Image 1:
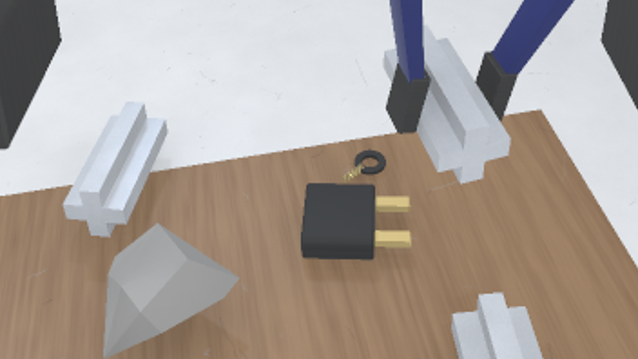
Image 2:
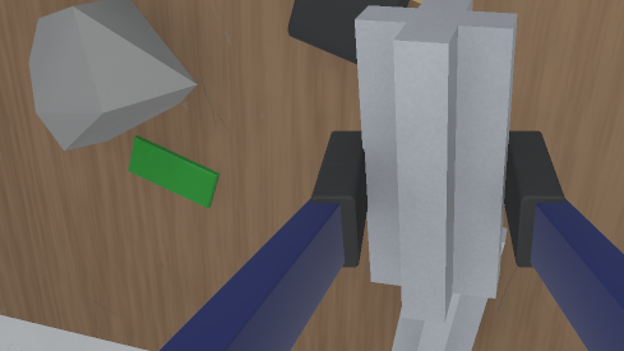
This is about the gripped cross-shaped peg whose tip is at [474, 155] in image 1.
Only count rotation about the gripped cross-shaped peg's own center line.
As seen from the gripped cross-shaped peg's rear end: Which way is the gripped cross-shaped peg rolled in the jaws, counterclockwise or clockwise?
Clockwise

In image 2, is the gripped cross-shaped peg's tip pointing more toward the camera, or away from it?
Away
